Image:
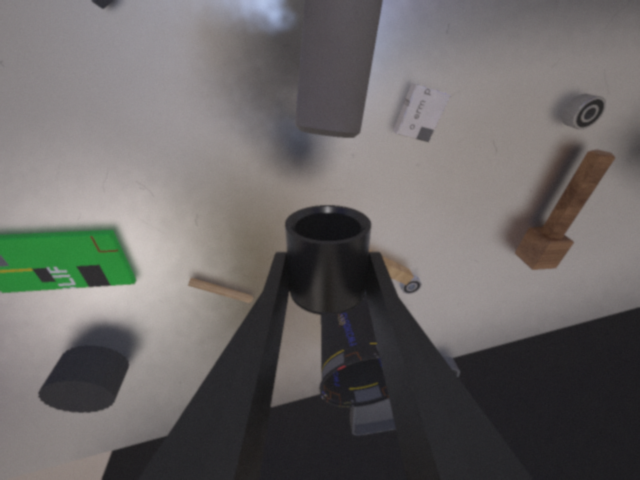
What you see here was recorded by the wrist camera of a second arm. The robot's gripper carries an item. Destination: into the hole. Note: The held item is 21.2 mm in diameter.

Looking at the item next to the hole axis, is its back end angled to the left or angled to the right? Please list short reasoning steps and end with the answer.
Tip at (326, 134)
30 mm back along its center line: (341, 21)
If it were straight, that would be at (327, 18)
The difference has a component of 13.6 px to the right
At about 3.61 px/mm, that's 13.6 / 3.61 = 3.8 mm
Its back end leans asin(3.8 / 30) = 7° that way, so its tip points to the left
Answer: Right

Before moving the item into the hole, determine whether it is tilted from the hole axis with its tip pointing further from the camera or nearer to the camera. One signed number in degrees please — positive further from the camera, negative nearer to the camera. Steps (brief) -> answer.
If it were straight, the item would be seen about 80° from end-on
It's seen about 86° from end-on
Its back end leans 86 - 80 = 6° further from the camera, so its tip points nearer to the camera
Answer: -6

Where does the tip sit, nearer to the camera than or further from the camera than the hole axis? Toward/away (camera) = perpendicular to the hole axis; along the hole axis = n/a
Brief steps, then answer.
Tip at (326, 134), hole at (327, 221)
Gap along the axis ≈ 30.5 mm
Pushed straight in, it lands at (326, 218)
Its miss has a component of 3.2 px further from the camera
Scale that way ≈ 1.19 px/mm
Offset = 3.2 / 1.19 = 2.7 mm
Answer: Further

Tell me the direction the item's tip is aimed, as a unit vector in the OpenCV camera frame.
[-0.12, 0.91, 0.40]
